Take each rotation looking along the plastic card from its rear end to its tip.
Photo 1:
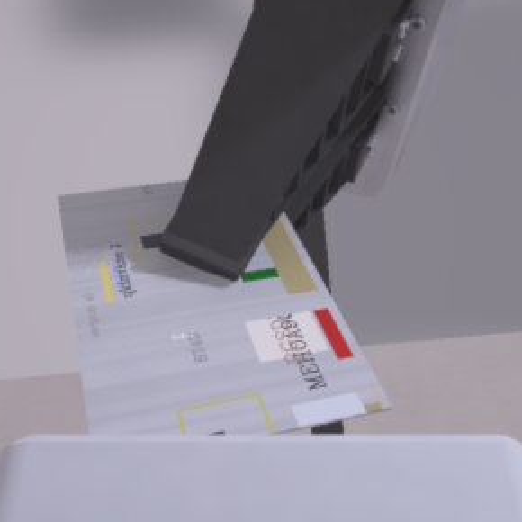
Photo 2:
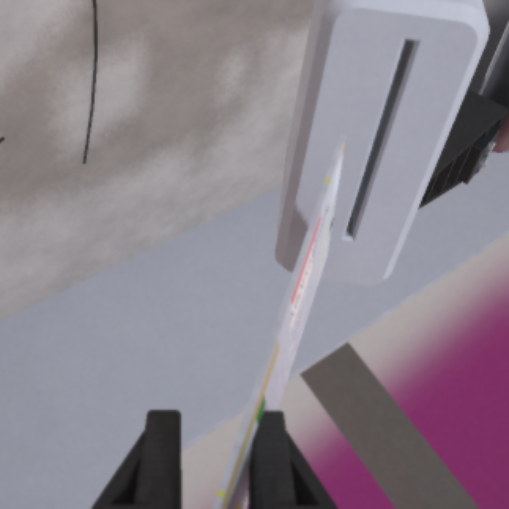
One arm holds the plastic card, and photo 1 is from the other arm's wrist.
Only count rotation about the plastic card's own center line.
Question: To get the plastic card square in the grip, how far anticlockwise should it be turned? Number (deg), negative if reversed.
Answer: -5

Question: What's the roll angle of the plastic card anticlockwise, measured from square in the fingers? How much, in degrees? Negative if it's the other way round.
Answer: 5

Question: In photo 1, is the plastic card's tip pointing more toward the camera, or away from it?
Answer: toward
